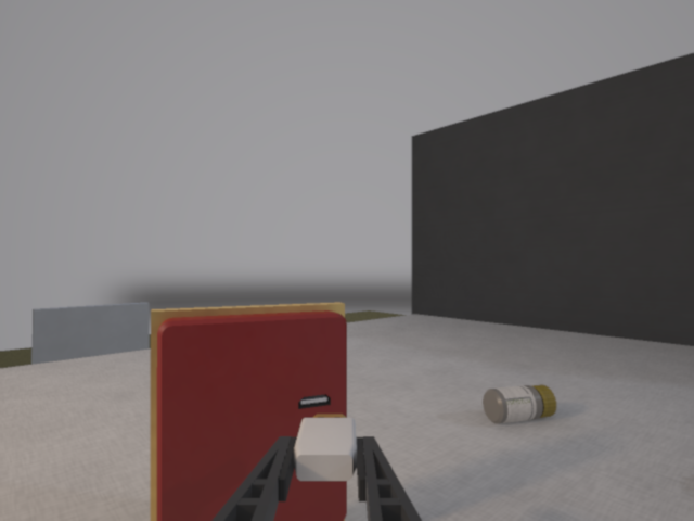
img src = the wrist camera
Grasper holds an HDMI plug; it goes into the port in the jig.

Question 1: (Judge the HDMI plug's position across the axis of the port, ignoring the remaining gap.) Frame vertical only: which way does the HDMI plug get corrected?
Toward the top
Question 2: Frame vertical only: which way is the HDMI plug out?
Toward the bottom
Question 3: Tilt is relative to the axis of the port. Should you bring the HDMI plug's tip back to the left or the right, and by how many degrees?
The left, 22°
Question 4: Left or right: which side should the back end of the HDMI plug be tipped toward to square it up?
Right
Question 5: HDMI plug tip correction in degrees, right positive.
-22
